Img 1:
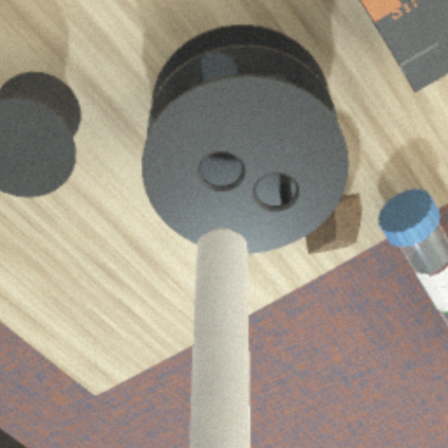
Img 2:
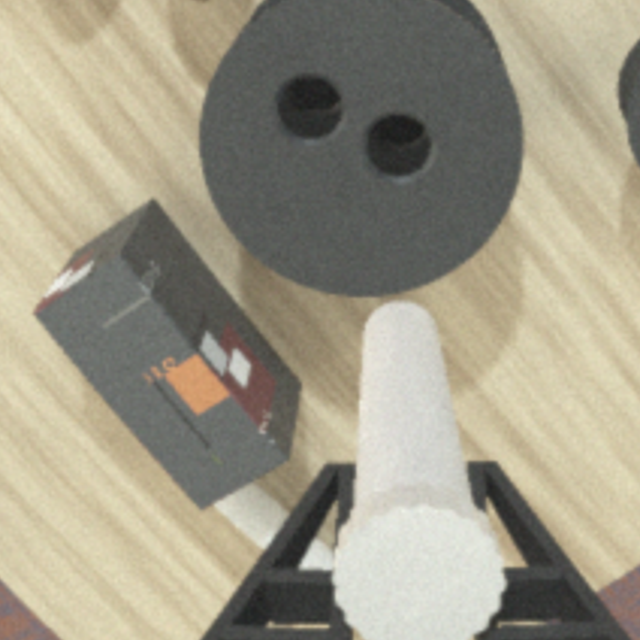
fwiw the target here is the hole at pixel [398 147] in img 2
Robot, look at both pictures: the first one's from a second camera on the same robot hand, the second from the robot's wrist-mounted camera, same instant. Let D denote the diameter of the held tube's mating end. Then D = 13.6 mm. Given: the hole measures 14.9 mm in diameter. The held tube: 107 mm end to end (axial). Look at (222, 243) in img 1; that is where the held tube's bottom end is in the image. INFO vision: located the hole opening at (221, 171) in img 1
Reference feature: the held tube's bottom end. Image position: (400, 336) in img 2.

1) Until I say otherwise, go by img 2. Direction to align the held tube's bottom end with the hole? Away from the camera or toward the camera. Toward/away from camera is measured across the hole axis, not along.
Toward

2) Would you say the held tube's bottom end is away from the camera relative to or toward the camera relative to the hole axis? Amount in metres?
0.0172 m away

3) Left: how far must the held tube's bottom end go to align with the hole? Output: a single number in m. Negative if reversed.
0.0008

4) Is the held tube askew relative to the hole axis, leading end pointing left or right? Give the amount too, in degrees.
1° left

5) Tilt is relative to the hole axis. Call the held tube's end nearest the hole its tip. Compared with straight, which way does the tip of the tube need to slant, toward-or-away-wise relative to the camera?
Toward the camera

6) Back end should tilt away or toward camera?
away
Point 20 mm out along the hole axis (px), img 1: (222, 203)
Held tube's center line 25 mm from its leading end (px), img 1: (221, 320)
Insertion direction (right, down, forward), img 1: [-0.03, -0.59, 0.81]
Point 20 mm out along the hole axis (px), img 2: (398, 174)
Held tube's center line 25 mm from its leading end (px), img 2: (403, 371)
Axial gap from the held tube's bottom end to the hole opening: 0.0639 m
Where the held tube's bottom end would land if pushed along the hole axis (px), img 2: (401, 218)
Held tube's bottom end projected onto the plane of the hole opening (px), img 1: (220, 129)

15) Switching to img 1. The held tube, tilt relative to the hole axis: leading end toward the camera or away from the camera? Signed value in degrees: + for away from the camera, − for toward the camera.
-12

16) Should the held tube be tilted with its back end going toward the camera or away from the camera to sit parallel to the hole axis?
Toward
